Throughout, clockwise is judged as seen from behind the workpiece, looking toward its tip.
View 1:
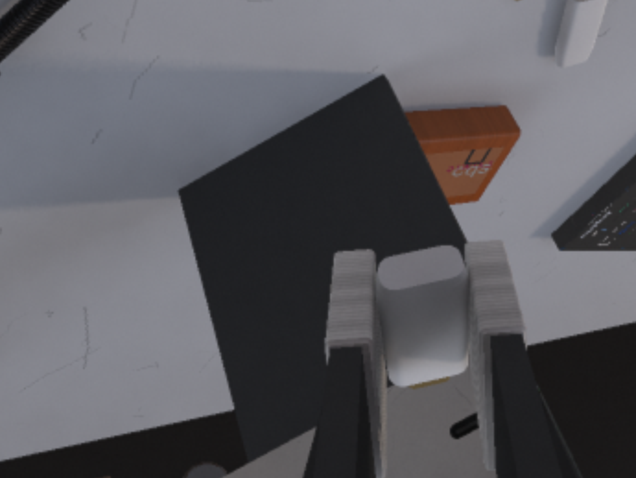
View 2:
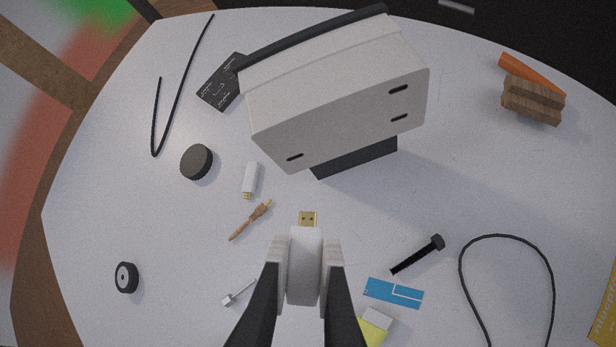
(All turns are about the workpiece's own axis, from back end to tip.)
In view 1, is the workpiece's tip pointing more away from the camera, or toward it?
Away
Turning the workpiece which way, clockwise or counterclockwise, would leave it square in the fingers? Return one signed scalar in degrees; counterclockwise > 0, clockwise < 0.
-9
